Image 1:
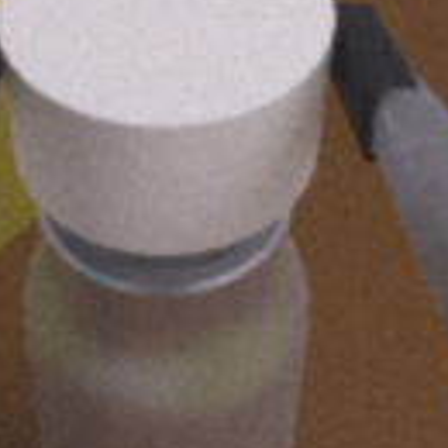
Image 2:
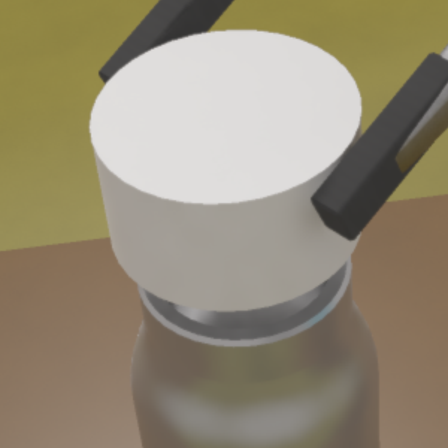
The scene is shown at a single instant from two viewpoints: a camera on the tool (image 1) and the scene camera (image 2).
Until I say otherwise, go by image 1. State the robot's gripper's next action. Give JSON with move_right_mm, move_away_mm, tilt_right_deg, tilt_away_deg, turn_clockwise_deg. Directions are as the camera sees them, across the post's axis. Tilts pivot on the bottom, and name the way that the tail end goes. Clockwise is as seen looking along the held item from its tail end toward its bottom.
{"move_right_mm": -0.3, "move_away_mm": -0.4, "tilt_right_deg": 0, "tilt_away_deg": 0, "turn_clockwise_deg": 0}

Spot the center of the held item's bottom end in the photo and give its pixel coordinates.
[166, 133]

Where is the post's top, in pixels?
[164, 185]

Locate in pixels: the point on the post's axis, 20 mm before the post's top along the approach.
[164, 94]

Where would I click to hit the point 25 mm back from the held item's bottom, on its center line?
[165, 7]

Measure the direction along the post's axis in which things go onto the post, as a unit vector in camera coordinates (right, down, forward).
[-0.01, 0.76, 0.65]

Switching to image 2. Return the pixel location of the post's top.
[242, 263]

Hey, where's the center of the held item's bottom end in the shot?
[235, 220]

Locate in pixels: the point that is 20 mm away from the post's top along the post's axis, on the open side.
[234, 184]

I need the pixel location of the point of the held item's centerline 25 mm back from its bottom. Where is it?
[224, 113]

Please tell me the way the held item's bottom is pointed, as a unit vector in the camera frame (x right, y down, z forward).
[0.11, 0.69, 0.72]

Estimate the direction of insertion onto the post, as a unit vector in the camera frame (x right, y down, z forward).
[0.11, 0.69, 0.72]

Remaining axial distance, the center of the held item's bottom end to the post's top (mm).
11.3 mm

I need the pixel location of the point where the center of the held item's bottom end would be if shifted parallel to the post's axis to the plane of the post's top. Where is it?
[240, 264]

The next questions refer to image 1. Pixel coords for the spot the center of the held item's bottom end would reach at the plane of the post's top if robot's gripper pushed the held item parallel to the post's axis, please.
[166, 182]
